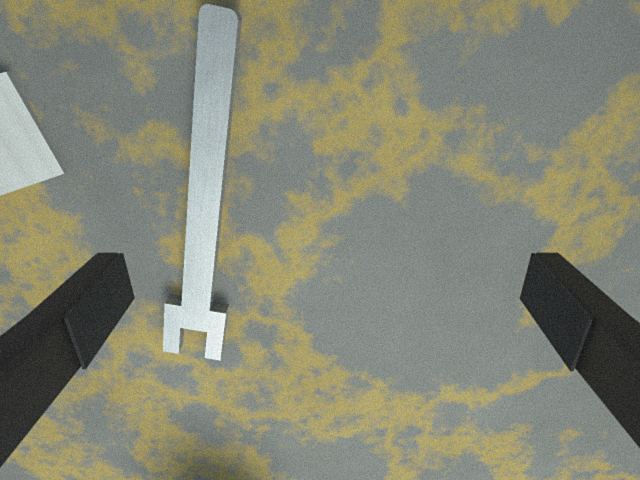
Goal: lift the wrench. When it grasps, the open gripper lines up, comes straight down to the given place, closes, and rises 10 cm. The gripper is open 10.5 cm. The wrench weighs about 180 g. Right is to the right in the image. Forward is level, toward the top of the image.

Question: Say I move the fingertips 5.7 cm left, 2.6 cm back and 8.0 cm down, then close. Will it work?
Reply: Yes.

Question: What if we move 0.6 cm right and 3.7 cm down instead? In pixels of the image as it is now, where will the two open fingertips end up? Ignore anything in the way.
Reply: (191, 218) and (497, 218)

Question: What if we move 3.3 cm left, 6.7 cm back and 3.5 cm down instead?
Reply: (121, 366) and (372, 367)

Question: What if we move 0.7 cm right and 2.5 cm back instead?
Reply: (172, 347) and (530, 348)

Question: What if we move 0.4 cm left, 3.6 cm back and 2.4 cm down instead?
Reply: (166, 324) and (461, 324)

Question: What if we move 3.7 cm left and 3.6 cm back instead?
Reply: (33, 373) and (374, 375)

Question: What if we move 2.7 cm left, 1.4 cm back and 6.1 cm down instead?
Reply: (132, 224) and (386, 224)

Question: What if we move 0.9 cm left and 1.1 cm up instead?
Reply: (72, 299) and (504, 300)

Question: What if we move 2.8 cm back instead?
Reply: (149, 354) and (503, 355)
